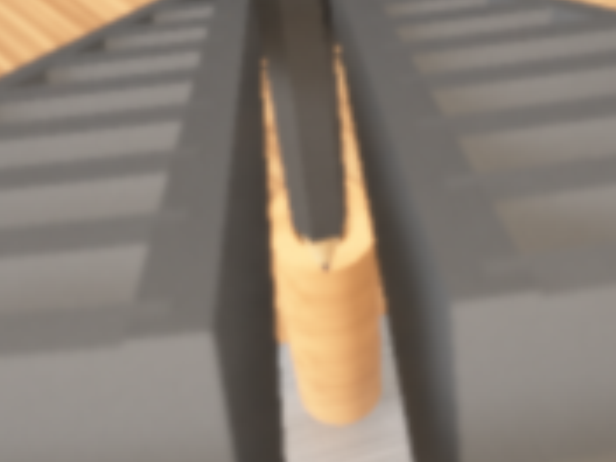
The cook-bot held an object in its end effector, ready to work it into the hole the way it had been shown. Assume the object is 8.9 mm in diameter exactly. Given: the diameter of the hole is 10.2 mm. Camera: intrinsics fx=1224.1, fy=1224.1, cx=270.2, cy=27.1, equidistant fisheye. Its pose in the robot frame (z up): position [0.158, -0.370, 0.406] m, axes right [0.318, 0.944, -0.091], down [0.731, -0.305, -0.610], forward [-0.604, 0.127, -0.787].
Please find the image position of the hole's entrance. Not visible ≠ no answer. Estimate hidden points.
[321, 222]

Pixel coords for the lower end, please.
[326, 269]

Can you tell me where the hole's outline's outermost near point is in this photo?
[324, 249]

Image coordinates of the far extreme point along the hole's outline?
[318, 196]

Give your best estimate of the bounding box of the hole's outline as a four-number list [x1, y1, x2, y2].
[291, 196, 352, 249]

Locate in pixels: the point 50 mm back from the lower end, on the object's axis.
[304, 87]

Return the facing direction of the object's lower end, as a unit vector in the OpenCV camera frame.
[0.09, 0.61, 0.79]

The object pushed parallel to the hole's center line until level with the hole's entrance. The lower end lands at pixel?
[328, 286]

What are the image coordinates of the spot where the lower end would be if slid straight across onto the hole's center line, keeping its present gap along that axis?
[319, 204]

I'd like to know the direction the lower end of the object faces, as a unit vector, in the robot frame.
[0.00, 0.00, -1.00]

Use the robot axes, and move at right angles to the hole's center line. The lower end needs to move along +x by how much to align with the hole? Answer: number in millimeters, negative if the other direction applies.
-11.4

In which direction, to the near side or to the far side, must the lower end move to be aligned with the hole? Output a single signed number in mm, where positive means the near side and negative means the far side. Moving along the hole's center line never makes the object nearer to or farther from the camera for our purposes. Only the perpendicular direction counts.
-11.8

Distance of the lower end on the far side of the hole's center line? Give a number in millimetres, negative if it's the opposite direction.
-11.8

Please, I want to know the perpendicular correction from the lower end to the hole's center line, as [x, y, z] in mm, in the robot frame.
[-11.4, 3.0, 0.0]

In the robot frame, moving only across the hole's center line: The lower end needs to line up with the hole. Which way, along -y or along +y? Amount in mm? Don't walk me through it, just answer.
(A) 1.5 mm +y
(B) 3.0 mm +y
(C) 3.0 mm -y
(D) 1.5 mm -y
B
